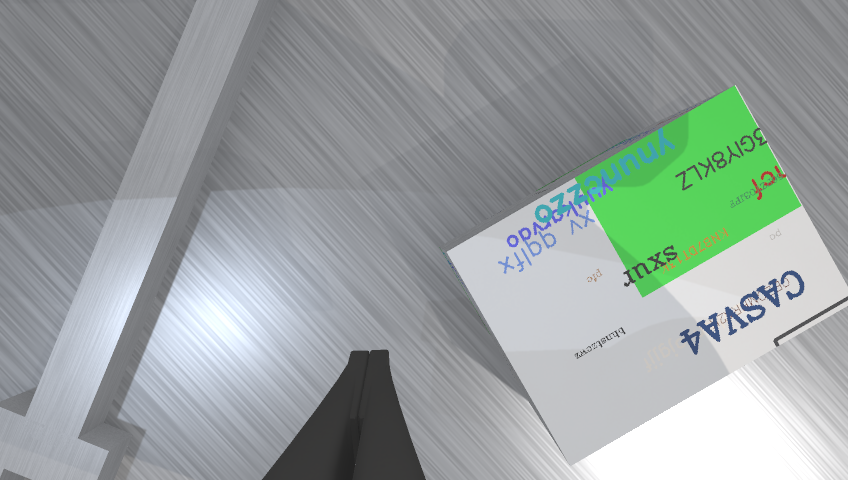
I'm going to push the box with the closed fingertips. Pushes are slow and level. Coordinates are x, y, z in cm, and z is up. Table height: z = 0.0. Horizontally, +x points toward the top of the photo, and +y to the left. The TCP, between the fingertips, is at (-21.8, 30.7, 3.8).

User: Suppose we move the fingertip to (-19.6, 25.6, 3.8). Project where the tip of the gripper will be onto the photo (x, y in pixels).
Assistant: (528, 302)

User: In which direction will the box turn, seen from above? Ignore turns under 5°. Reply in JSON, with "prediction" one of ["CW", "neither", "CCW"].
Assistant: {"prediction": "neither"}
